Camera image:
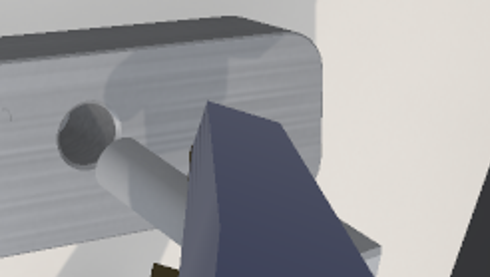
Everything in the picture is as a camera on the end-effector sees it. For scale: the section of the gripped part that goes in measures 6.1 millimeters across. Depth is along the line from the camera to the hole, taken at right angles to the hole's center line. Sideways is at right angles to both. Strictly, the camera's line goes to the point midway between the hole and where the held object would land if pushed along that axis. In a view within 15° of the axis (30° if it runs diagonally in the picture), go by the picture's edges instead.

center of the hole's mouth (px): [89, 135]
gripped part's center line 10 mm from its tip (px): [176, 205]
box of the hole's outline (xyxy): [61, 104, 117, 166]
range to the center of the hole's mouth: 14.6 cm
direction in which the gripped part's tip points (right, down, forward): [-0.64, -0.30, 0.70]
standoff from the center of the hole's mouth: 7.6 mm
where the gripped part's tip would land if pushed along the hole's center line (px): [87, 146]
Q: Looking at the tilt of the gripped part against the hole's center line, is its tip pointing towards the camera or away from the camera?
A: towards
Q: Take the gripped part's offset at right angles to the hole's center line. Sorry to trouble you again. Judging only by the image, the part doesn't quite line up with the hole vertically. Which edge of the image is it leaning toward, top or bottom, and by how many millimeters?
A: Bottom, 1.2 mm
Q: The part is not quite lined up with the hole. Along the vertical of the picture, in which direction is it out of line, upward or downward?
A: Downward
